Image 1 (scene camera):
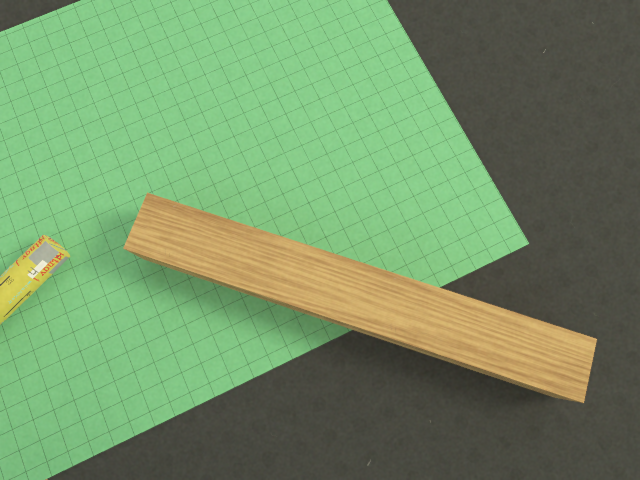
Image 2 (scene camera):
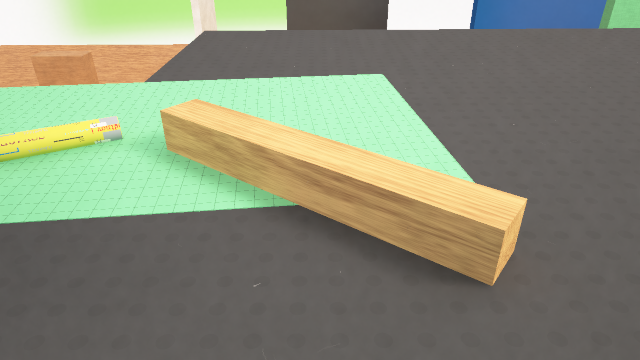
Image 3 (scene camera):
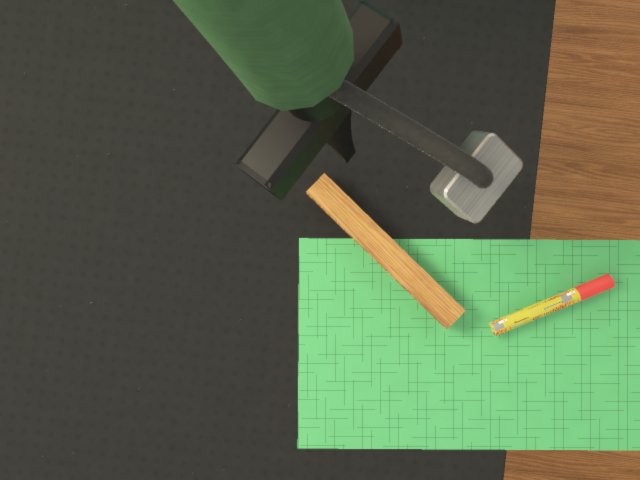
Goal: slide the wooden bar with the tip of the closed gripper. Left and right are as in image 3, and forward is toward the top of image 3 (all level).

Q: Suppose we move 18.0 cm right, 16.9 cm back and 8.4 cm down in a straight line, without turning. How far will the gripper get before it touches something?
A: All the way
